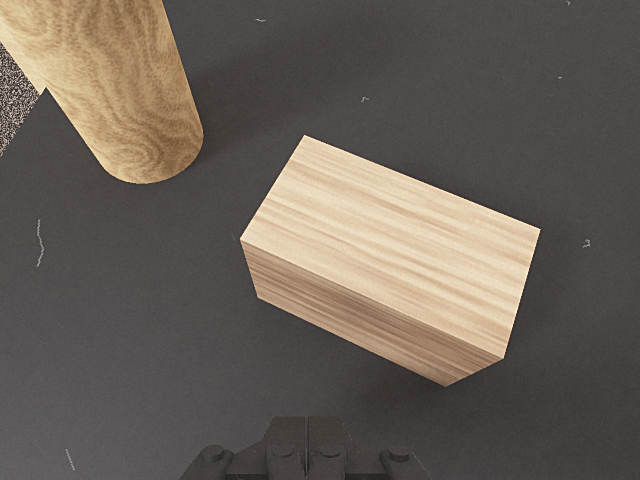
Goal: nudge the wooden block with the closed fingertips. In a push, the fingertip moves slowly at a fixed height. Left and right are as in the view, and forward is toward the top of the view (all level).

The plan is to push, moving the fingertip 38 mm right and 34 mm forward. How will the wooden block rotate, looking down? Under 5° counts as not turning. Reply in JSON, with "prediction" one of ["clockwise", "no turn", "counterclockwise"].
{"prediction": "counterclockwise"}

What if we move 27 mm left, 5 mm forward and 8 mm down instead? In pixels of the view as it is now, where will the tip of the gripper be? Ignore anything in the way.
[212, 416]

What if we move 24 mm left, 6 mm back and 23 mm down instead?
[229, 461]
